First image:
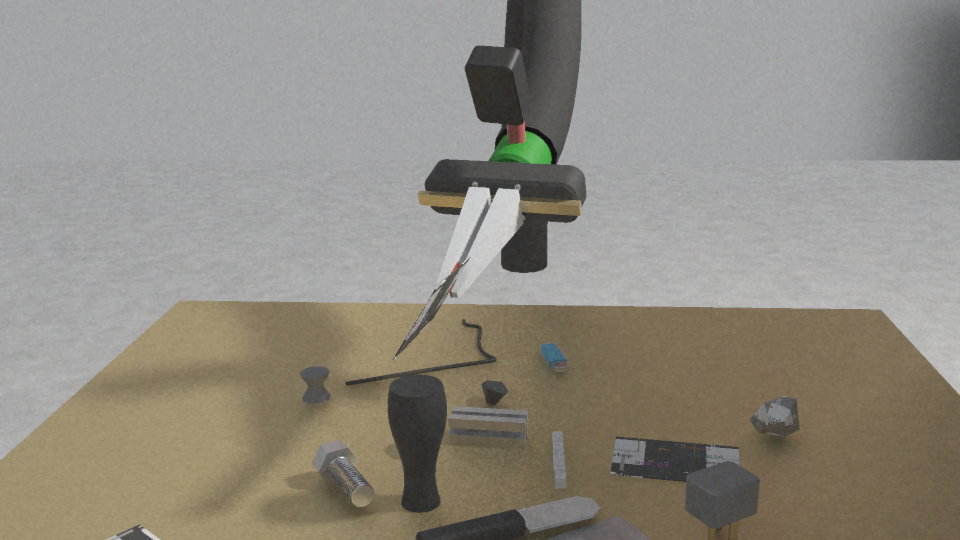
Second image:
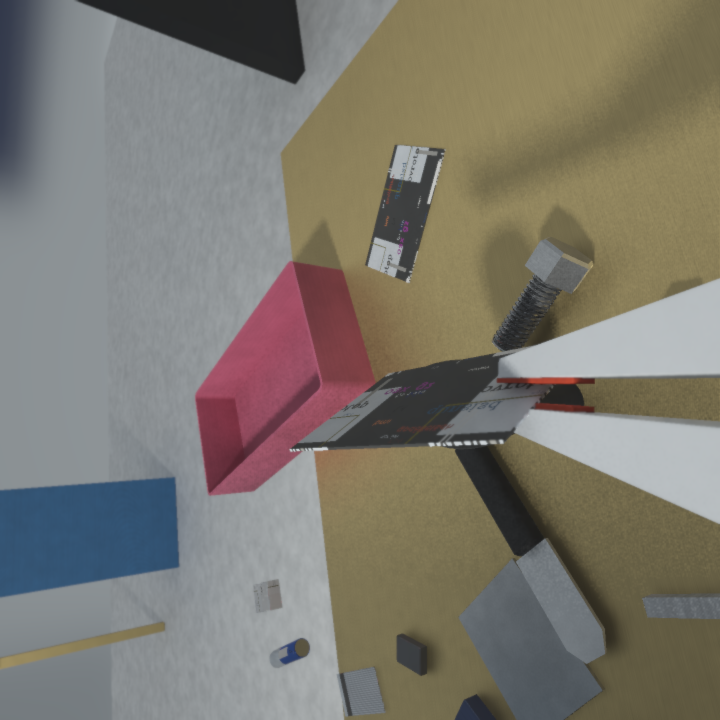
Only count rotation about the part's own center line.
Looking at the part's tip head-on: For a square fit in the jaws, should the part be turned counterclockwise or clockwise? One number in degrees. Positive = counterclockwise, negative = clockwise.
31
